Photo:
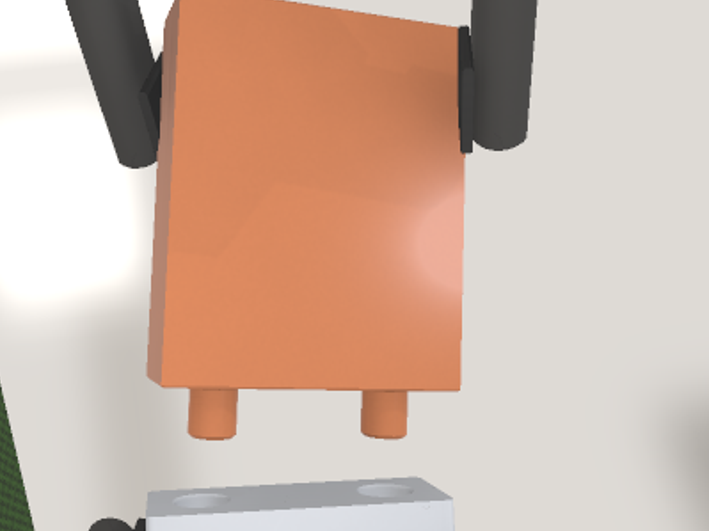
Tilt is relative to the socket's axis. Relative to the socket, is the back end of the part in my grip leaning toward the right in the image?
Yes
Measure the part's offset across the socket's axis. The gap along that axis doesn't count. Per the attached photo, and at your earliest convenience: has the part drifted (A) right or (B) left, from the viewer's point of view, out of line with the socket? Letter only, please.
A
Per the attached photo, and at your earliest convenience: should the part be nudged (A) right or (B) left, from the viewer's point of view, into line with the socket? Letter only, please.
B
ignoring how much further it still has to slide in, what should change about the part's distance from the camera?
make it closer
